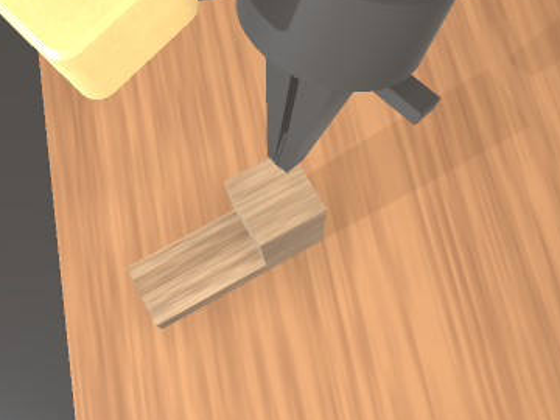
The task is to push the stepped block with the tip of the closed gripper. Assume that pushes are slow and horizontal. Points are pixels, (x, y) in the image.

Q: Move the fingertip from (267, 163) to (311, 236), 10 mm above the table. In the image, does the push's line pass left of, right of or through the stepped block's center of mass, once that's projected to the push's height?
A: Right of it

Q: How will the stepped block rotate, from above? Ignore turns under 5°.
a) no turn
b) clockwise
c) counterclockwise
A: b
